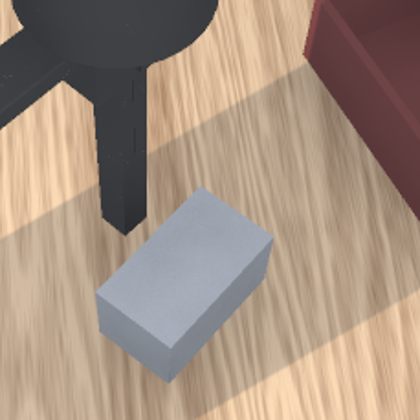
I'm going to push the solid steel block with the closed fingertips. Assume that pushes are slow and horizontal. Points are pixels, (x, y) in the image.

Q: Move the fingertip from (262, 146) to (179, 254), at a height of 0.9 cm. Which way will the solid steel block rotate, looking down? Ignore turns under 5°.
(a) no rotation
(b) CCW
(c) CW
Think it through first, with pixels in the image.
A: In the image, it goes mostly down.
The center of mass is at (184, 285). Projected to the push's height, it's at (183, 293).
The push's line passes left of the center of mass.
Pushing down, left of the center of mass, turns it counterclockwise.
Answer: b
